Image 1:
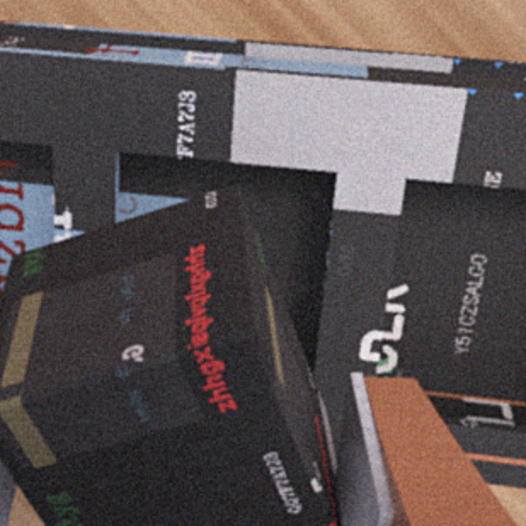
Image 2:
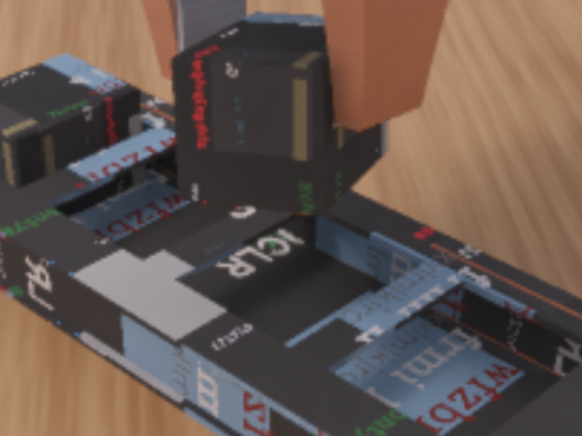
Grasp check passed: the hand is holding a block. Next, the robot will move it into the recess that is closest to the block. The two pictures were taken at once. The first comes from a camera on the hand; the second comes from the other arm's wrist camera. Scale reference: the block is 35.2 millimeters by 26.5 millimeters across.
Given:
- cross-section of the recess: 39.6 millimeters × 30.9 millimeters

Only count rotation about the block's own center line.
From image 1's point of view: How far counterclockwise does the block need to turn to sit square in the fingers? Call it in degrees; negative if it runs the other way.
-22
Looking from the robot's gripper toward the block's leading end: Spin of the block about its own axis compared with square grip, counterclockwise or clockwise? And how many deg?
Counterclockwise, 22°
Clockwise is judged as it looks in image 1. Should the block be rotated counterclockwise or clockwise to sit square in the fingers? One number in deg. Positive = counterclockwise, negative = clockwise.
-22
